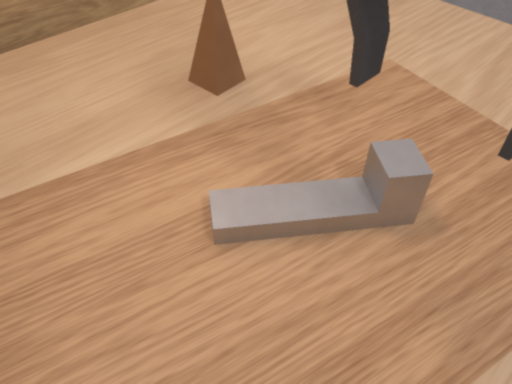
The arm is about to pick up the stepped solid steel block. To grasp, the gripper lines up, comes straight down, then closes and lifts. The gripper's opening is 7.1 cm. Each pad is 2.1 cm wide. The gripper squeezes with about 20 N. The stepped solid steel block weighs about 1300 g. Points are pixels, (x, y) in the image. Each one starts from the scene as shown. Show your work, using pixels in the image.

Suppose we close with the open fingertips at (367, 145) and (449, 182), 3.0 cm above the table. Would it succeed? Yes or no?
Way in: clear.
The fingers overlap it by 2.4 cm from their tips.
They meet a corner or a slope.
That's too steep for friction to hold.
Answer: No

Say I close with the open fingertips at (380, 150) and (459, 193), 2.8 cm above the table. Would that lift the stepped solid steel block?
Way in: clear.
The fingers overlap it by 2.6 cm from their tips.
They meet a corner or a slope.
That's too steep for friction to hold.
Answer: No.
